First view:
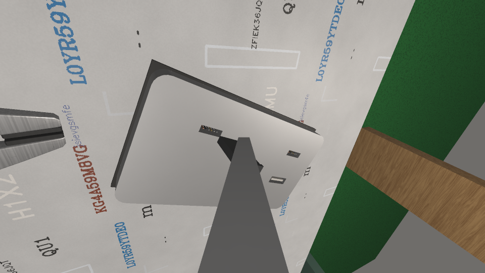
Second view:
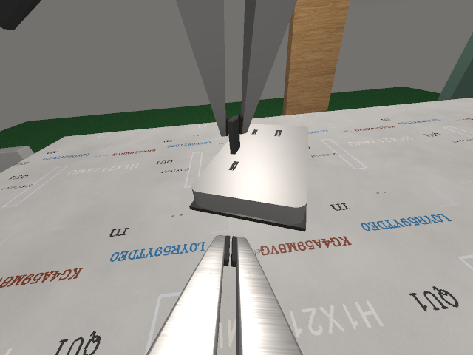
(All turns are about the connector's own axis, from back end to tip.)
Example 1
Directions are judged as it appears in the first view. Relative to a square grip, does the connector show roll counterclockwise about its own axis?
no

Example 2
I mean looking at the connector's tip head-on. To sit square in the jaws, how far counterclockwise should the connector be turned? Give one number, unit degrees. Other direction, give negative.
-29

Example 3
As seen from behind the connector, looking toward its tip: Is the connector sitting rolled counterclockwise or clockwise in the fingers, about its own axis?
clockwise

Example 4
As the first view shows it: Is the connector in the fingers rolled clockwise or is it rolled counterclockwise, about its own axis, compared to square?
clockwise
